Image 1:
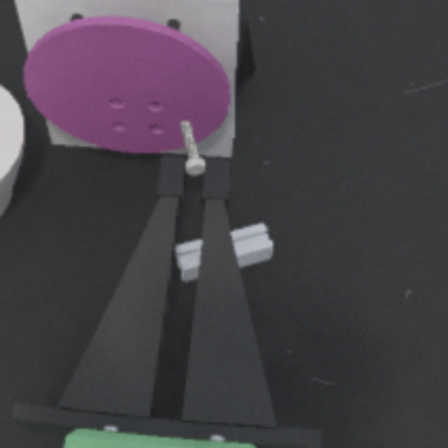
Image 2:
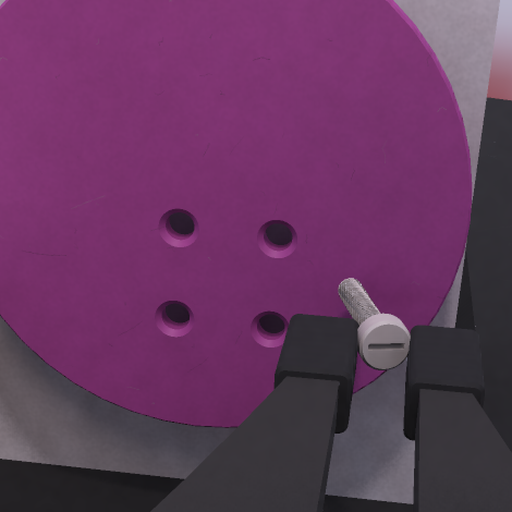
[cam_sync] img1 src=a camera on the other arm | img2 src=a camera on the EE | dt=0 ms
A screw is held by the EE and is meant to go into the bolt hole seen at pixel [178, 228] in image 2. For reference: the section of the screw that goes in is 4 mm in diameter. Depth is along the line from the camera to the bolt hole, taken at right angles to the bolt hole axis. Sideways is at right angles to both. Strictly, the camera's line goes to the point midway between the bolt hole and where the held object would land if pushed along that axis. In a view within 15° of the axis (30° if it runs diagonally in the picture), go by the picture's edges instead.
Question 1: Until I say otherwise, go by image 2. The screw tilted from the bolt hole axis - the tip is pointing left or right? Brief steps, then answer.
Tip at [349, 289]
20 mm back along its center line: [380, 338]
If it were straight, that would be at [340, 340]
The difference has a component of 36.7 px right
At about 7.01 px/mm, that's 36.7 / 7.01 = 5.2 mm
Its tail end leans asin(5.2 / 20) = 15° that way, so its tip points left
Answer: left

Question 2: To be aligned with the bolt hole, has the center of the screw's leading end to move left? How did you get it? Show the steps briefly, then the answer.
Tip at [349, 289], bolt hole at [178, 228]
Gap along the axis ≈ 3.3 mm
Pushed straight in, it lands at [350, 281]
Its miss has a component of 179.7 px right
Scale that way ≈ 6.29 px/mm
Offset = 179.7 / 6.29 = 28.6 mm
Answer: yes

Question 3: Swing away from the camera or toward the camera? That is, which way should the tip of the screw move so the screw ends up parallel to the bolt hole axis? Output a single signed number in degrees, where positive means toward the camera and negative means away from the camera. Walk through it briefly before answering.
Tip at [349, 289]
20 mm back along its center line: [380, 338]
If it were straight, that would be at [340, 340]
The difference has a component of 14.9 px toward the camera
At about 6.5 px/mm, that's 14.9 / 6.5 = 2.3 mm
Its tail end leans asin(2.3 / 20) = 7° that way, so its tip points away from the camera
Answer: 7
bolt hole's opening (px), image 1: [116, 103]
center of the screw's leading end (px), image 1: [185, 123]
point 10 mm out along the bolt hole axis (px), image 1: [112, 123]
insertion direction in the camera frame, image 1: [0.10, -0.75, 0.65]
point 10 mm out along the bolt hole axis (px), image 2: [165, 249]
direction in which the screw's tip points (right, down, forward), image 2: [-0.26, -0.32, 0.91]
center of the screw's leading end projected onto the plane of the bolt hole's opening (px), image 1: [186, 117]
